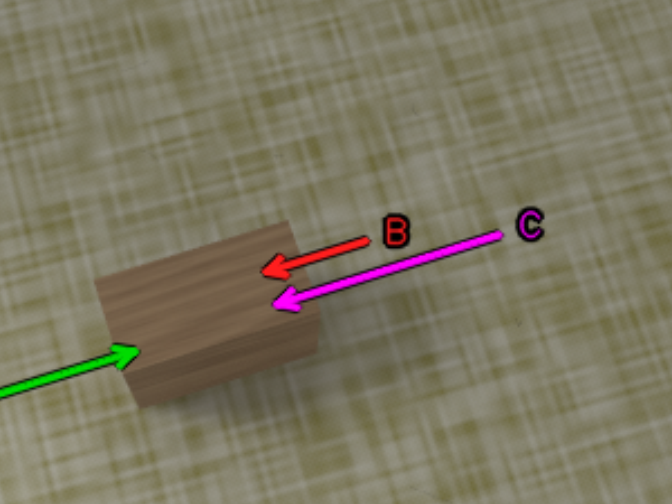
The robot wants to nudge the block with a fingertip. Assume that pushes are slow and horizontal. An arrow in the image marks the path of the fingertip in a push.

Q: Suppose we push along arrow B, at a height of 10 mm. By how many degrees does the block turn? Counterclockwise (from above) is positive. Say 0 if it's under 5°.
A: 14
